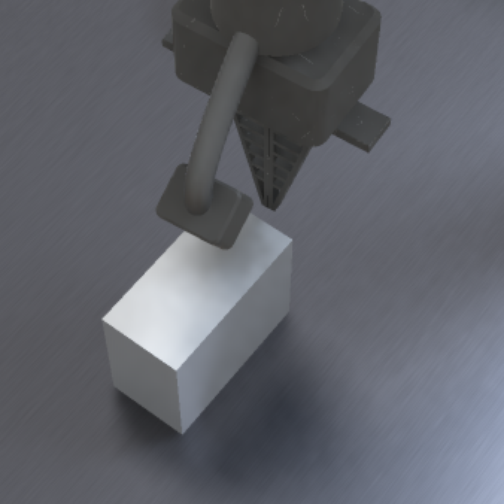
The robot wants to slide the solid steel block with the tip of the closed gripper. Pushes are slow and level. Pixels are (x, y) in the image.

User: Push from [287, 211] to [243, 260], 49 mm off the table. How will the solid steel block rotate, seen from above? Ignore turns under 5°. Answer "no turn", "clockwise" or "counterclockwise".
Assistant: no turn
